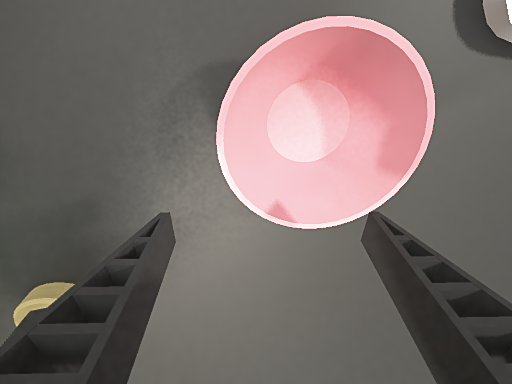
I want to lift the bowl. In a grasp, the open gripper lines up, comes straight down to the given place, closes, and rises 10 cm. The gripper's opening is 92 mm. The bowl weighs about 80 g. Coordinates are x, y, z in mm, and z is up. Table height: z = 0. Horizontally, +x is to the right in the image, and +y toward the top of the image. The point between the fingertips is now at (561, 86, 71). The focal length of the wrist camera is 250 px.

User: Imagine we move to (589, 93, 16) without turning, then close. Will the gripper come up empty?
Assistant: Yes

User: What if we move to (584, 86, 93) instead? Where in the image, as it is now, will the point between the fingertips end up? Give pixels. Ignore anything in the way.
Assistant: (329, 261)

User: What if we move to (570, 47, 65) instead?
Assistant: (282, 272)

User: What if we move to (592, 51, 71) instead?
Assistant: (324, 275)

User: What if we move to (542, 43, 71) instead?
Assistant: (234, 286)
